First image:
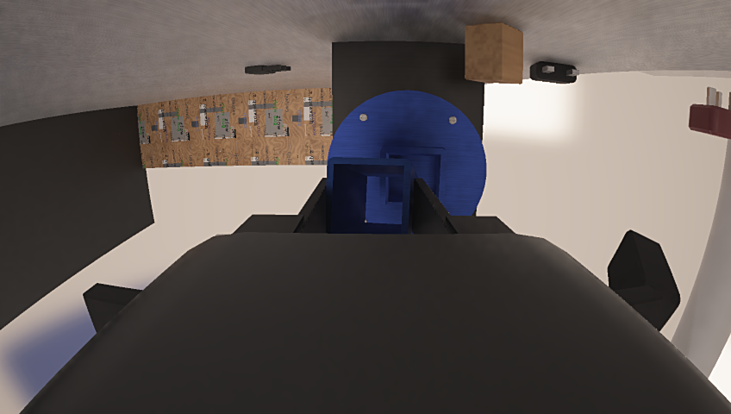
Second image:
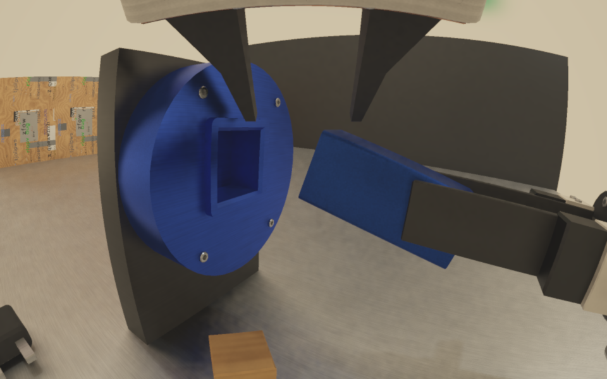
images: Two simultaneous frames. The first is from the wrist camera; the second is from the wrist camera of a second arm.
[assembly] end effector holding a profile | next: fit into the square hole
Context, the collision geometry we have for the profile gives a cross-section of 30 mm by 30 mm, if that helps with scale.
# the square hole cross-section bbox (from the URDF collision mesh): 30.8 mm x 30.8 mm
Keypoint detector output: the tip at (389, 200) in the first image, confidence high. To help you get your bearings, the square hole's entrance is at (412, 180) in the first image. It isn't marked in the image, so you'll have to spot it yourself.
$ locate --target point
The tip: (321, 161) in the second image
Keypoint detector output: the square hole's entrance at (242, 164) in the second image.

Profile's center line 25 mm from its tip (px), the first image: (382, 200)
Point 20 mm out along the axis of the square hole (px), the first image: (413, 188)
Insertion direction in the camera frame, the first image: [0.12, -0.30, 0.95]
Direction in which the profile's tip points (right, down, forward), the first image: [0.19, -0.02, 0.98]
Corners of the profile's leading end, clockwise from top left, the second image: (322, 129), (342, 129), (320, 185), (297, 199)
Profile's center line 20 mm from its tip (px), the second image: (363, 180)
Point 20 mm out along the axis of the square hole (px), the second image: (280, 170)
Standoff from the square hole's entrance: 3.31 cm
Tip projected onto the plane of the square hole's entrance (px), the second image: (259, 153)
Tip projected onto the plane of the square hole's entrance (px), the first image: (391, 185)
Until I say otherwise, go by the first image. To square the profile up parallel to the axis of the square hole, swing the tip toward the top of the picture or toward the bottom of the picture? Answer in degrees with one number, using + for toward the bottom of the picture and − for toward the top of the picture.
-16.4
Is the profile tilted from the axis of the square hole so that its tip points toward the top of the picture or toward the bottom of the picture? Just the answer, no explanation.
Down
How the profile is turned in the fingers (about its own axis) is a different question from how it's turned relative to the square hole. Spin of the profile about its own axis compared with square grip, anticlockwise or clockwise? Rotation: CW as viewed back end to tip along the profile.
Clockwise
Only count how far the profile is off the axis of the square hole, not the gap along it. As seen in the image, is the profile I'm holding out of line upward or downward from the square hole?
downward
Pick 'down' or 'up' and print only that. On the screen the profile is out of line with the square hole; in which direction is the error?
down
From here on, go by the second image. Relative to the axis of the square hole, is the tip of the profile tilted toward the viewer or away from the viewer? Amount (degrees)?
7.2 deg toward
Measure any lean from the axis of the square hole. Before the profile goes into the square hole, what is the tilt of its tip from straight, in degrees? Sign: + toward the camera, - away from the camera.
+7.2°
